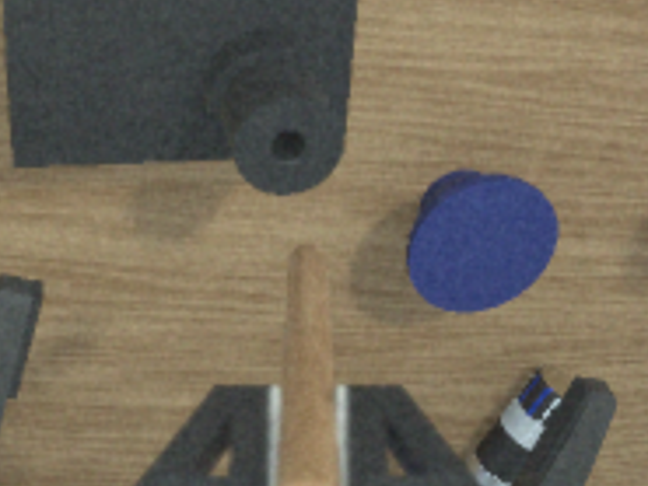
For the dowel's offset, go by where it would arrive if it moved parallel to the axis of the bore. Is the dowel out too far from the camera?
No

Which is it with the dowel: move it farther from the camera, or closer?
Move it farther from the camera, 1.0 mm.

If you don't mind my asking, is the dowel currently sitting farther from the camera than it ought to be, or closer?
closer

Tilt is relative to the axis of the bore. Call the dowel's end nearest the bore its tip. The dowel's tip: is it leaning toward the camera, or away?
away

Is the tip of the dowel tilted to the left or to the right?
The tip is tilted to the right.

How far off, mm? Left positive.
3.2 mm
